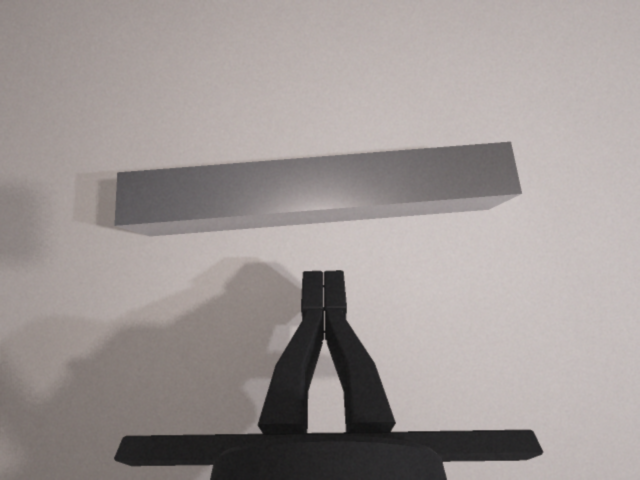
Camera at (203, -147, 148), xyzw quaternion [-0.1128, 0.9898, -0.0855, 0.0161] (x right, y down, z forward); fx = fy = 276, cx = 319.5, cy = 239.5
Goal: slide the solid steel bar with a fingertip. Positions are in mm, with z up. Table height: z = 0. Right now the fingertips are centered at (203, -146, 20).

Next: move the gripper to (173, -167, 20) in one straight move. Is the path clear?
Yes

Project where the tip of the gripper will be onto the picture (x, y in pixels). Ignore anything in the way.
(395, 259)

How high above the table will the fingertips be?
20 mm
